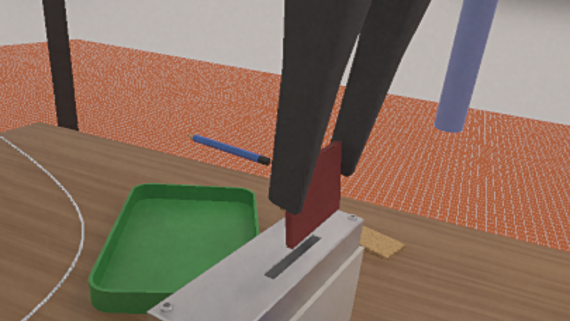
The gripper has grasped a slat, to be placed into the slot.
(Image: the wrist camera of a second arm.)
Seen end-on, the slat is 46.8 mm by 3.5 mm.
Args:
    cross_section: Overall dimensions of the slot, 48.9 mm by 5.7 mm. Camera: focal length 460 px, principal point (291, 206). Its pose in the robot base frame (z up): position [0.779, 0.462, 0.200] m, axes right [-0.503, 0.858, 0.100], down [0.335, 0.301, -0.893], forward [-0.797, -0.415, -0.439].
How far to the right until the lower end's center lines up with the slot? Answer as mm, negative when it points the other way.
-8.2
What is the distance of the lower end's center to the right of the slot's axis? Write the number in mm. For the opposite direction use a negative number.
8.2
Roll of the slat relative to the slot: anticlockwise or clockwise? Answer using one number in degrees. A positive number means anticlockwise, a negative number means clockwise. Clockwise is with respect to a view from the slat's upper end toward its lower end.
-1.5
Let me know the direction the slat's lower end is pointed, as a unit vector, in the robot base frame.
[-0.06, 0.11, -0.99]
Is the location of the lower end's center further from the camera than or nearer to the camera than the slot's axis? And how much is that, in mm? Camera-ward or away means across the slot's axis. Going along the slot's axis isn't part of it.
nearer, 1.5 mm
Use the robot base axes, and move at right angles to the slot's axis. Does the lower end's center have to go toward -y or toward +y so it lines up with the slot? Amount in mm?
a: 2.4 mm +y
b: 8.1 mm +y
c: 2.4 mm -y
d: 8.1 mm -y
d
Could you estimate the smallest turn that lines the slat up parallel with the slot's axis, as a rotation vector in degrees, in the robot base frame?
[-7, -4, 0]
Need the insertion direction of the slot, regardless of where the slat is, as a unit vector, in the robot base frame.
[0.00, 0.00, -1.00]
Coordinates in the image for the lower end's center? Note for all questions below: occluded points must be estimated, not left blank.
(315, 226)
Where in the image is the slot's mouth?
(294, 254)
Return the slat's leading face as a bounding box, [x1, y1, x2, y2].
[286, 207, 340, 249]
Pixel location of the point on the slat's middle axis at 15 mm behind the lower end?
(314, 198)
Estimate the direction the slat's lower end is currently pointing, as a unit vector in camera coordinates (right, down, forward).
[0.03, 0.90, 0.44]
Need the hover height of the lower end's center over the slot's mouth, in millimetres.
18.0 mm
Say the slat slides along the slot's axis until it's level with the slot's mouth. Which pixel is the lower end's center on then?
(310, 258)
